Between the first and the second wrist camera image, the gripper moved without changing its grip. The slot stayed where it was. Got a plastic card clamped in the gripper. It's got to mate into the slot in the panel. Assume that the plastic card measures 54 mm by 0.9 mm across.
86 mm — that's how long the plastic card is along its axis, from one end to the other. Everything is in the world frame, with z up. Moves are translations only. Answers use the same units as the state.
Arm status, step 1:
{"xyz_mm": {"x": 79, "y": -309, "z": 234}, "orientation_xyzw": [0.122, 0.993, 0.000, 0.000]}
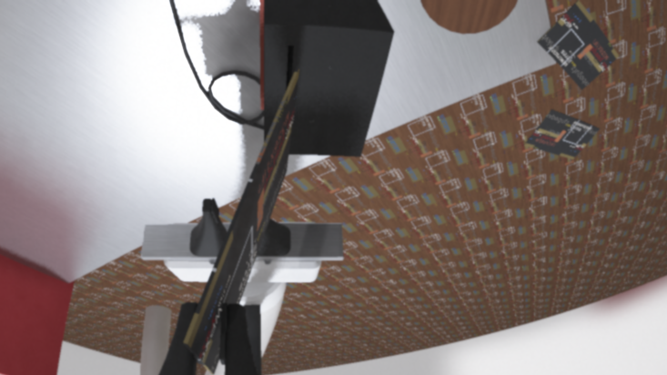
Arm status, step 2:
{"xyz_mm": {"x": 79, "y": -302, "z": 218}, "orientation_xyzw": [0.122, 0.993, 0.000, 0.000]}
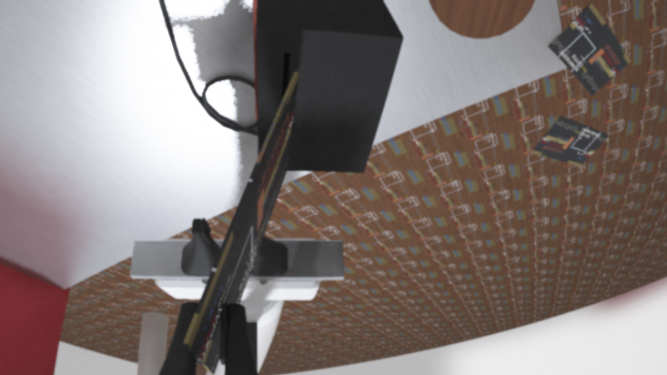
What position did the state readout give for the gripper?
{"x": 79, "y": -302, "z": 218}
